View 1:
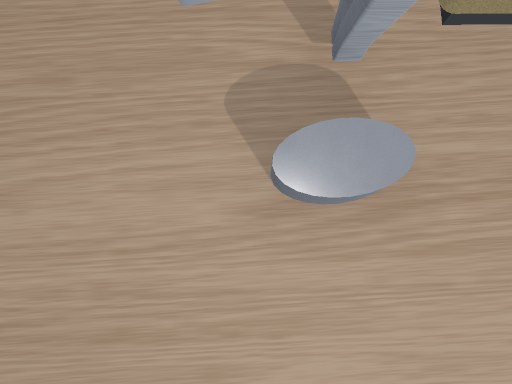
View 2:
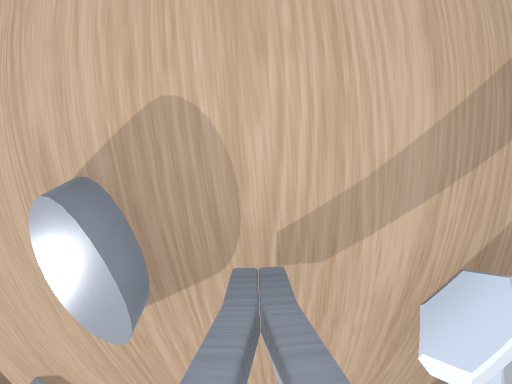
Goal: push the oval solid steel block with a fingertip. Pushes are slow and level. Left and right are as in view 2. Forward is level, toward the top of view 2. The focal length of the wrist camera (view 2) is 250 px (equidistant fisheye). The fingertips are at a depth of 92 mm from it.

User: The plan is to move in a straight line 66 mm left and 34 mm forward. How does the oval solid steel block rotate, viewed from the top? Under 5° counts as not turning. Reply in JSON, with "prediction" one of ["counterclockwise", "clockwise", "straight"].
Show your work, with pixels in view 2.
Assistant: The push goes from (258, 284) to (86, 201).
In view 2, it goes mostly left.
The center of mass is at (91, 266). Projected to the push's height, it's at (94, 263).
The push's line passes above the center of mass.
Pushing left, above the center of mass, turns it counterclockwise.
Answer: {"prediction": "counterclockwise"}

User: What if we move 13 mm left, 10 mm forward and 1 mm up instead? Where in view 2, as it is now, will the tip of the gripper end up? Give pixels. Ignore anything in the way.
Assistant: (223, 264)
